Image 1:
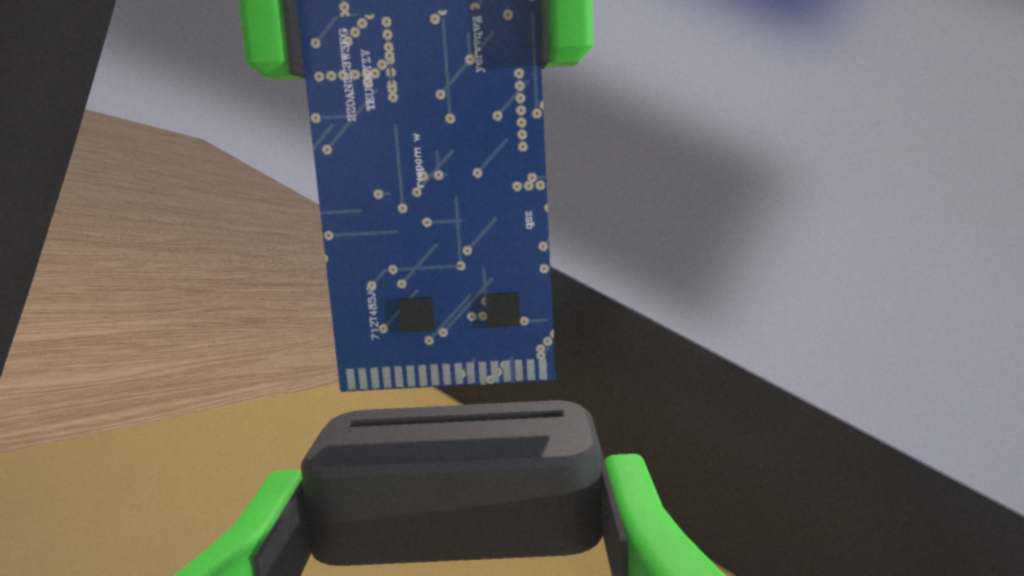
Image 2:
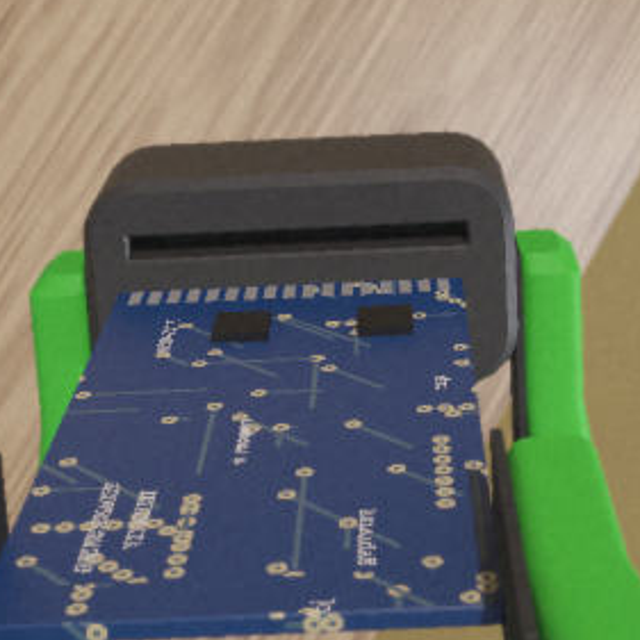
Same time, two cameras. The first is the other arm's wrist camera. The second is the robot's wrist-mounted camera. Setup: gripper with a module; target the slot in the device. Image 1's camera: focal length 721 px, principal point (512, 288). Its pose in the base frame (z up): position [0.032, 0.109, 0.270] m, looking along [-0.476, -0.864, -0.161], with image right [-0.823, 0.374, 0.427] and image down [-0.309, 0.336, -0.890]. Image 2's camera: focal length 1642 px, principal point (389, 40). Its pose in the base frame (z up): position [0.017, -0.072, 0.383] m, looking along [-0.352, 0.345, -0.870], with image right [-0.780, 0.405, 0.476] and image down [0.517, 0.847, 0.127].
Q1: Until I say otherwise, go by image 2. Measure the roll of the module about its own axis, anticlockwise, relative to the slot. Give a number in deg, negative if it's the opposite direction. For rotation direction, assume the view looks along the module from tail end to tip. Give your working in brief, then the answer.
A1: Across its tip, its midline runs from (120, 299) to (462, 283)
Matched to the slot, that would run from (120, 299) to (462, 283)
So it's rolled about 0°
Answer: 0
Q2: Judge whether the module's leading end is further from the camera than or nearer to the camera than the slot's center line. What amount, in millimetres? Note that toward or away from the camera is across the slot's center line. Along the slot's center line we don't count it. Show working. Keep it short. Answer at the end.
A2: Image 2: tip at (290, 291), slot at (298, 241)
Image 1: tip at (448, 385), slot at (455, 418)
Let g be the gap along the axis, d the offset away from image 2's camera, and s the offset to the right in image 2
s ≈ 0.0 mm
In image 2 it looks 5.2 mm out along the axis: 0.32 g + 0.95 d = 5.2
In image 1 it looks 5.6 mm out along the axis: 0.93 g - 0.36 d - 0.11 s = 5.6
Solving: g = 7.2 mm, d = 3.0 mm
Answer: 3.0 mm further
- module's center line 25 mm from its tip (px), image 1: (436, 237)
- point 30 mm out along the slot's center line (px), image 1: (443, 248)
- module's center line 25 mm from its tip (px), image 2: (275, 388)
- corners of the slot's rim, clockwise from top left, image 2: (127, 238), (467, 222), (468, 245), (129, 261)
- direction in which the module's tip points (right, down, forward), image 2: [0.00, -0.20, 0.98]
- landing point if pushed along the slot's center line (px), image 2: (294, 268)
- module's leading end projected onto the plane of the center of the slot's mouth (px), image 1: (451, 425)
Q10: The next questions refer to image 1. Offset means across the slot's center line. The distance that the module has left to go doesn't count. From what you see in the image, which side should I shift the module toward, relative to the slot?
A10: The right
